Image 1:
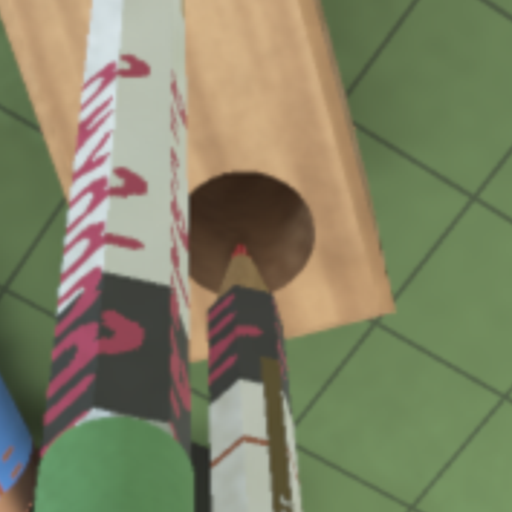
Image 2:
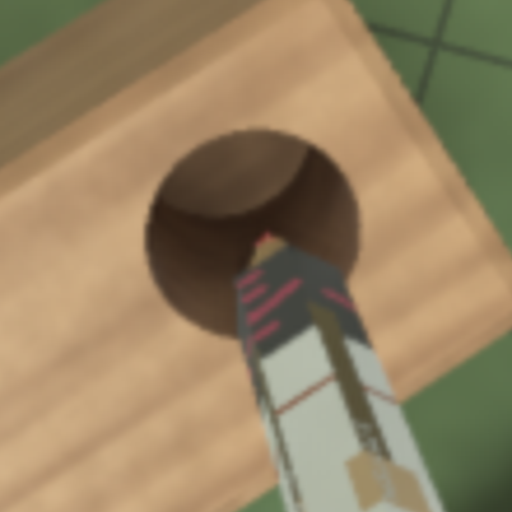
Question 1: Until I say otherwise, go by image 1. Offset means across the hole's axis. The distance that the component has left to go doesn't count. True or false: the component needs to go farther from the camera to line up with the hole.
False
